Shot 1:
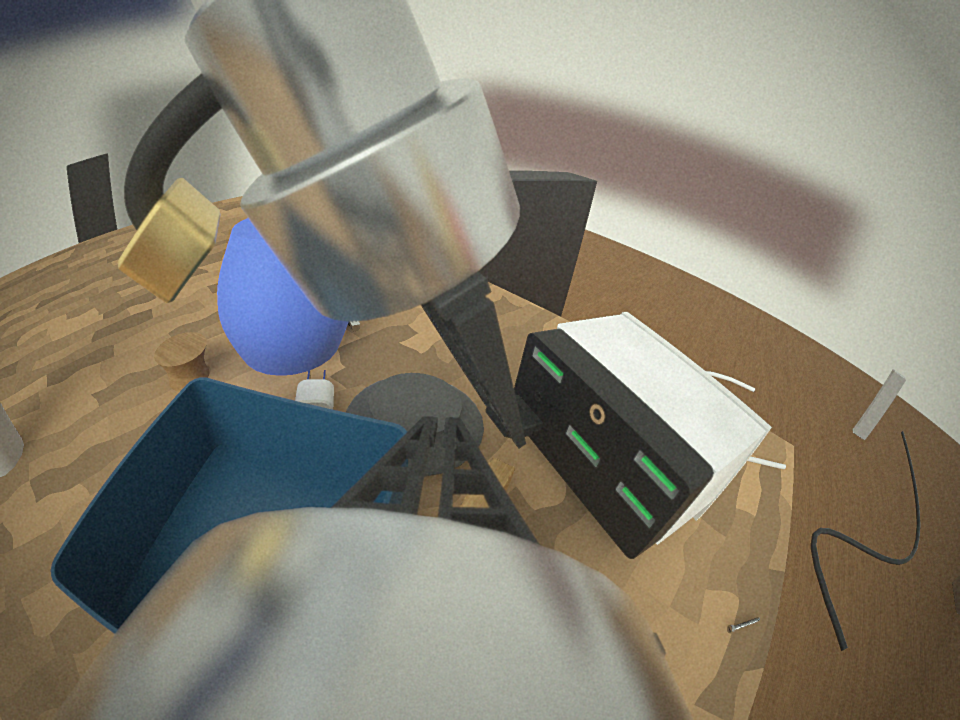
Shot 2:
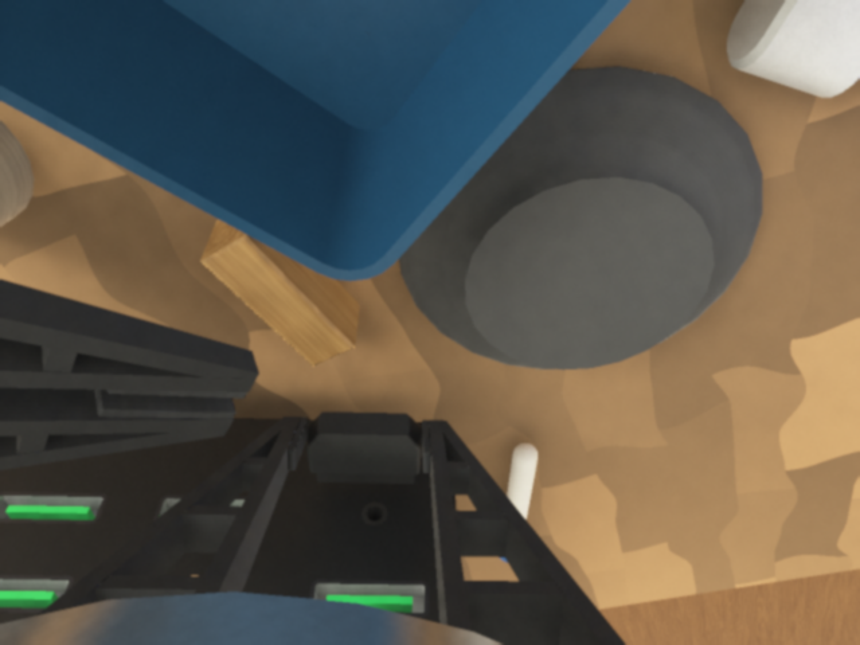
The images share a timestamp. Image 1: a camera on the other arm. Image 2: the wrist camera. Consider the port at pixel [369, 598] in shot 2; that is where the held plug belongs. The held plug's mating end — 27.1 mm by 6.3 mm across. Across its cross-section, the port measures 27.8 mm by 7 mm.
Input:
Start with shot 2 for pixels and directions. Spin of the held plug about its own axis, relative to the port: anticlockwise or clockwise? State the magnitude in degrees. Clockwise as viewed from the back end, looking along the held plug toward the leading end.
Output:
0°
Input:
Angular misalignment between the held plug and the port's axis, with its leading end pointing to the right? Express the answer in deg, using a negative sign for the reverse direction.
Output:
1
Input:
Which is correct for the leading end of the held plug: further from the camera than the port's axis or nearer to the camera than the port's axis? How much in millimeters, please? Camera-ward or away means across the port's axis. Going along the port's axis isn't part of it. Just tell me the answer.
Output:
33.3 mm further
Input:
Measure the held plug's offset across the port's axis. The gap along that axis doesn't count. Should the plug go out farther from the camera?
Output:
No
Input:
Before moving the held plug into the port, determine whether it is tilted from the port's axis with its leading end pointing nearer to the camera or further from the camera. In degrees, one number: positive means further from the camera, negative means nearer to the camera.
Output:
4
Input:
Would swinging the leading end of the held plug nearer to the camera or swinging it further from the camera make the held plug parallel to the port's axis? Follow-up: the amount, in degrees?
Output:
4° nearer
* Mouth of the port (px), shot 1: x=547, y=364
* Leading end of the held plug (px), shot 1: x=529, y=412
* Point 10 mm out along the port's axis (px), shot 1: x=533, y=367
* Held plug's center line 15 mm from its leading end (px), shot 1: x=509, y=416
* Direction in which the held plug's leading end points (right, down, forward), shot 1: [0.85, -0.12, 0.51]
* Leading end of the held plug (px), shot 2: x=366, y=473
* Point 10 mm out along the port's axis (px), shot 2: x=369, y=579
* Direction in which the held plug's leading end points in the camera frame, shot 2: [-0.04, 0.69, 0.72]
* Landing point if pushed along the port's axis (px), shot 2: x=366, y=484
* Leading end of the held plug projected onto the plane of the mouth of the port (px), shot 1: x=536, y=409
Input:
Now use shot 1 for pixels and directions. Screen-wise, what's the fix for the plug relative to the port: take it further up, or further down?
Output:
Take it further up on the screen.
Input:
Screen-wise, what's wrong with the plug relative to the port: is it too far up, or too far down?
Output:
It's too far down on the screen.
